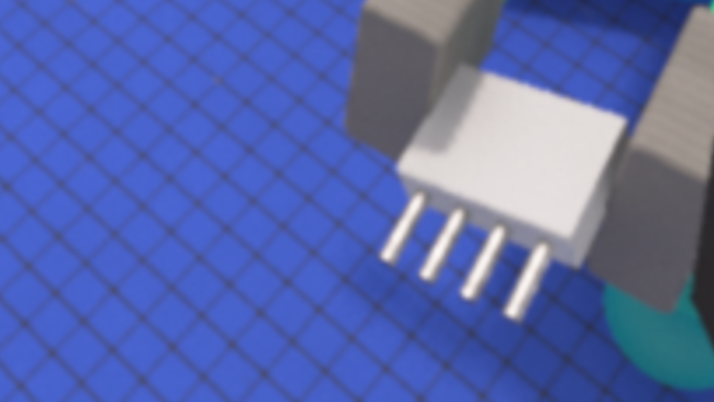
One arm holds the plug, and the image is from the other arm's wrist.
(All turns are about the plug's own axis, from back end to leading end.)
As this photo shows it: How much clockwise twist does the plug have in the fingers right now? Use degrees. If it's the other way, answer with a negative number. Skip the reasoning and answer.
-17.9

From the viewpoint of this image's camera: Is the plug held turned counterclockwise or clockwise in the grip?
counterclockwise

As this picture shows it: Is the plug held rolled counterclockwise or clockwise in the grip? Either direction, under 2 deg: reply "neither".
counterclockwise
